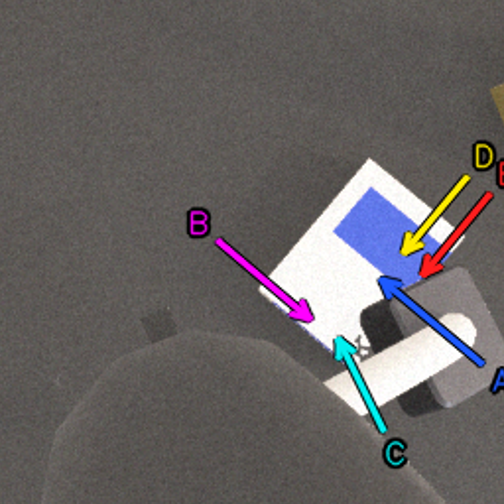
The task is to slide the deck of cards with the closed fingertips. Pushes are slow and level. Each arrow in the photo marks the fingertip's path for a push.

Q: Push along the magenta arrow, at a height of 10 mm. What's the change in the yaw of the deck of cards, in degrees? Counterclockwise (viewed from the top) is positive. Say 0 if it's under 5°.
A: 32
